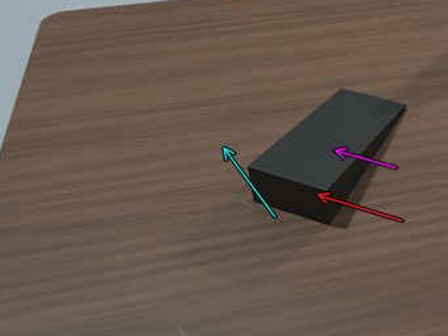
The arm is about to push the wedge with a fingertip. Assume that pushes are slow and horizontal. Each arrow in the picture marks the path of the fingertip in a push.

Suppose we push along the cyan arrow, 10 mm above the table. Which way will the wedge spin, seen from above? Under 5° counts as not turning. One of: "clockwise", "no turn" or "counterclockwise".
clockwise

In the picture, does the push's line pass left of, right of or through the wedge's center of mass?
Left of it

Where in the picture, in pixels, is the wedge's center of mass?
(324, 154)

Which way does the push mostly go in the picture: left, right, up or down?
up

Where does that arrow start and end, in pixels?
From (275, 216) to (224, 148)
